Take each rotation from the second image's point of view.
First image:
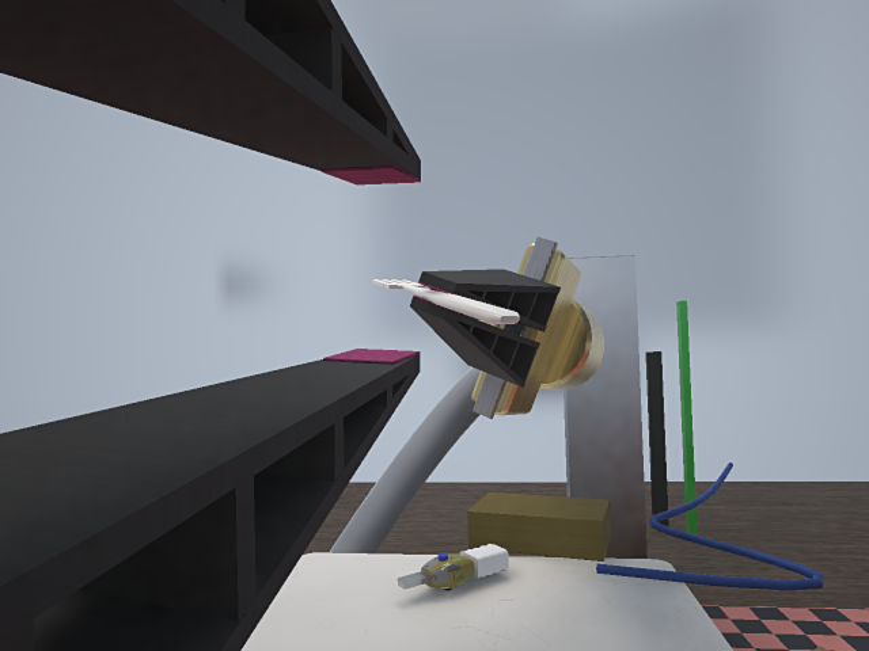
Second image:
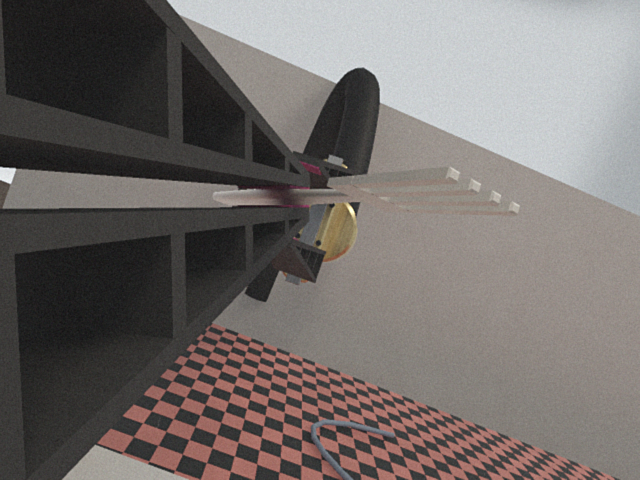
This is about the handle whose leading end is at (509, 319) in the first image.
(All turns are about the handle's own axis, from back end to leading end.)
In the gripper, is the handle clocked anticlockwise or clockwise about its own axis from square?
Clockwise
